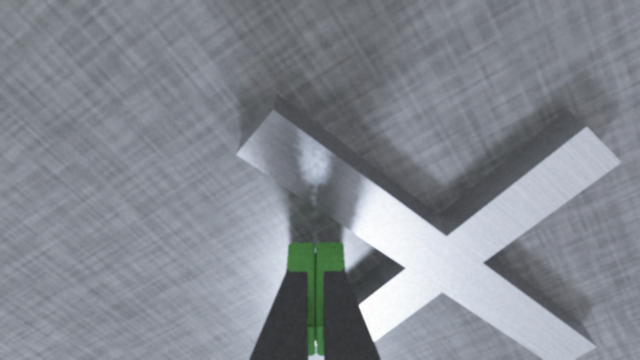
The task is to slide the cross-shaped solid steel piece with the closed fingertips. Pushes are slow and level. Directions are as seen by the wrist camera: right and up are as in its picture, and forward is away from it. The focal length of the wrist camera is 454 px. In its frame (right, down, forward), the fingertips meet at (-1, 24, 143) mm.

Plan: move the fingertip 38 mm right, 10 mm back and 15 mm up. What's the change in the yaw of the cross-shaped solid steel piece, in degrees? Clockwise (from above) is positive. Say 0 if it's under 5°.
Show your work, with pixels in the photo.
The push goes from (316, 257) to (444, 211).
In the photo, it goes mostly right.
The center of mass is at (440, 253).
The push's line passes above the center of mass.
Pushing right, above the center of mass, turns it clockwise.
Answer: 23
